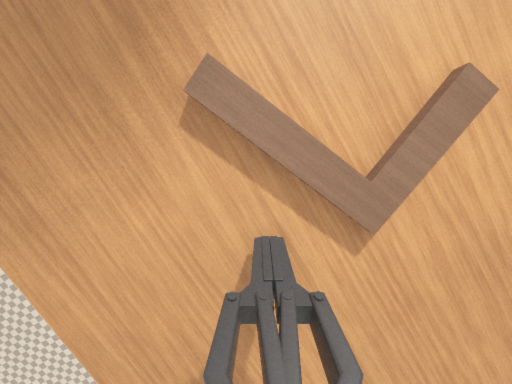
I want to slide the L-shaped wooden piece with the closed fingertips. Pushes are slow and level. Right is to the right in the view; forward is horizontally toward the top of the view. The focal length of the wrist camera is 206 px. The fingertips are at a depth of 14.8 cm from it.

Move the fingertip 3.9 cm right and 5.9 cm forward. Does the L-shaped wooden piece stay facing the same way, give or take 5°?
Yes.

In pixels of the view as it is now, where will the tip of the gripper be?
(327, 161)

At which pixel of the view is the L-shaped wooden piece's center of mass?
(342, 145)

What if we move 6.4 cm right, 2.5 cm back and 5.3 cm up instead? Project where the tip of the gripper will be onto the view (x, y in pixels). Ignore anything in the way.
(407, 338)

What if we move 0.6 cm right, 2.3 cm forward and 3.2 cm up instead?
(283, 228)

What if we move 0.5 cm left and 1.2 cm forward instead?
(261, 228)
